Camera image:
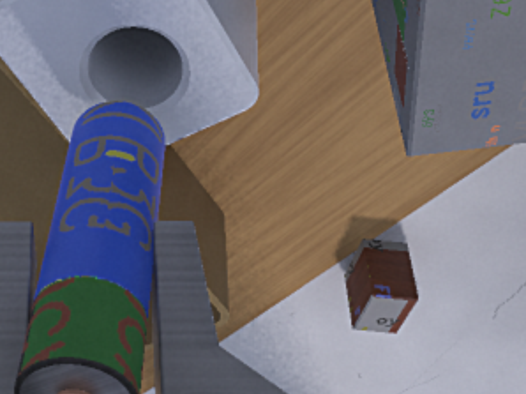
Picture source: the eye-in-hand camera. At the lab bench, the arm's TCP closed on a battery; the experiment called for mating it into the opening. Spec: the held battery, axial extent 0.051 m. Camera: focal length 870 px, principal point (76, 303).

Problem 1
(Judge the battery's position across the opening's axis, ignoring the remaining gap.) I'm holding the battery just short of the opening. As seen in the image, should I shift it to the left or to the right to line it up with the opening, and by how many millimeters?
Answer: To the right, 1.0 mm
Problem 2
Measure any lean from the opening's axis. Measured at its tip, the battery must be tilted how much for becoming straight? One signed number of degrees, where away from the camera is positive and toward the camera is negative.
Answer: -2.6°
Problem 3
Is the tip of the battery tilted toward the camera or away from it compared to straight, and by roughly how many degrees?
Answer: Away from the camera, 2.6°
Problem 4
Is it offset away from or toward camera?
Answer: Away
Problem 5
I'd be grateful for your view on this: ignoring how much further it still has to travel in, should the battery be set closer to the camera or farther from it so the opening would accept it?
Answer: closer
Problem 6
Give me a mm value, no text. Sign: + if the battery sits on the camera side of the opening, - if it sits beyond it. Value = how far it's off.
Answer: -5.9
